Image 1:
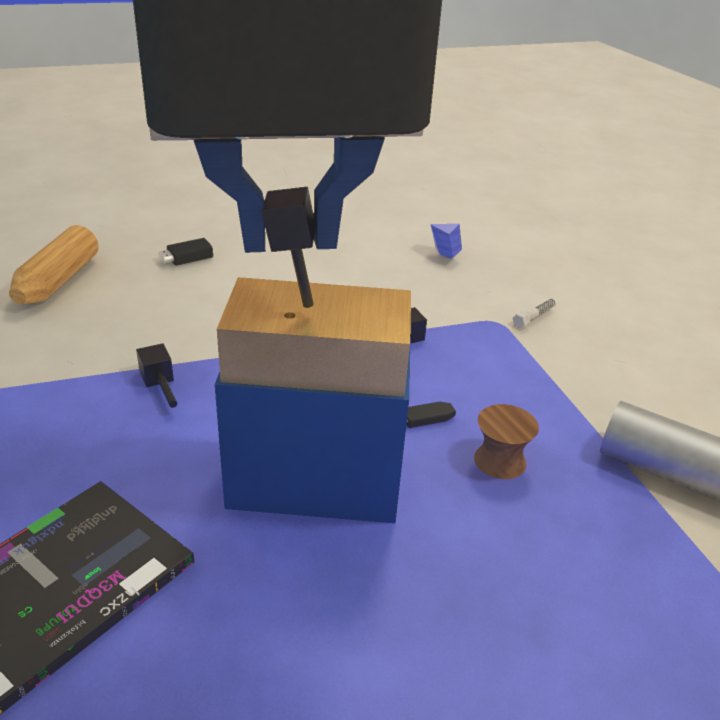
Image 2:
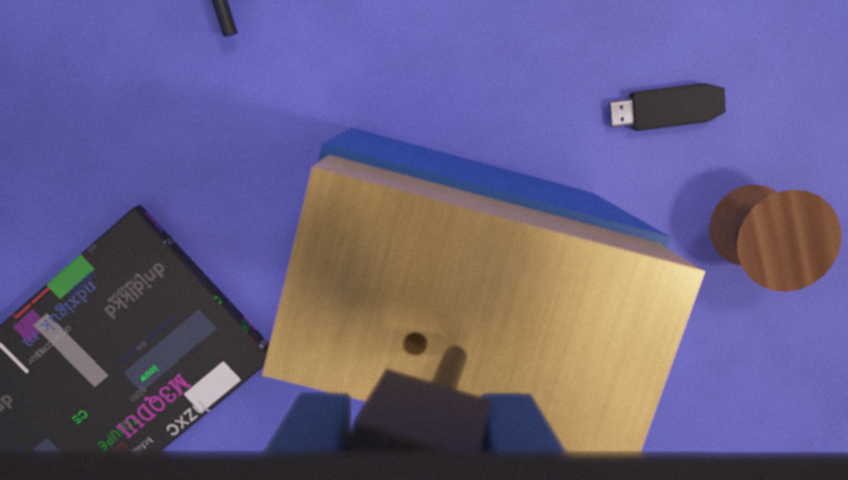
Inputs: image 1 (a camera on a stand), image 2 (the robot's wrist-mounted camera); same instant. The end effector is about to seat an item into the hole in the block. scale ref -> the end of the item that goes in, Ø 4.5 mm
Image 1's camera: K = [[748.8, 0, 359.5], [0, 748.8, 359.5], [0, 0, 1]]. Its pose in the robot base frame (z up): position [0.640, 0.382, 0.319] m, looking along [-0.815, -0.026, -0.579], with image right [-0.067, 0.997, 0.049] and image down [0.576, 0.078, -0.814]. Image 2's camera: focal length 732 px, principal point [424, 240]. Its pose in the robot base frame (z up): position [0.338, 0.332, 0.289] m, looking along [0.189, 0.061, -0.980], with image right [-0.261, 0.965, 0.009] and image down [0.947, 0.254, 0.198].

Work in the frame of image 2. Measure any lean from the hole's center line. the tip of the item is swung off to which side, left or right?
right

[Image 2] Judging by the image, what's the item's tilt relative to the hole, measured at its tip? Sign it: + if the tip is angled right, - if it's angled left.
11°

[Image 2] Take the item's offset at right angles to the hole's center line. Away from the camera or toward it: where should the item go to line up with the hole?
Toward it

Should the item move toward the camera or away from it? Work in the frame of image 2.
toward
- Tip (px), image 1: [308, 304]
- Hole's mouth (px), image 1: [289, 315]
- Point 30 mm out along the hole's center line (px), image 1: [289, 249]
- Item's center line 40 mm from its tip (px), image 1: [288, 216]
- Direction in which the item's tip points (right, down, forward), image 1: [0.14, 0.78, 0.61]
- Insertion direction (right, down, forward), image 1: [-0.05, 0.81, 0.58]
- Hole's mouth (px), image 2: [415, 343]
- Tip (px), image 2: [455, 357]
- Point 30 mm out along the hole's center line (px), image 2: [414, 410]
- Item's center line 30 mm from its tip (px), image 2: [425, 431]
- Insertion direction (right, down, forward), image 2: [-0.01, -0.20, 0.98]
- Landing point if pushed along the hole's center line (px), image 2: [453, 347]
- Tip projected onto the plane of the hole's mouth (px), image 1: [308, 315]
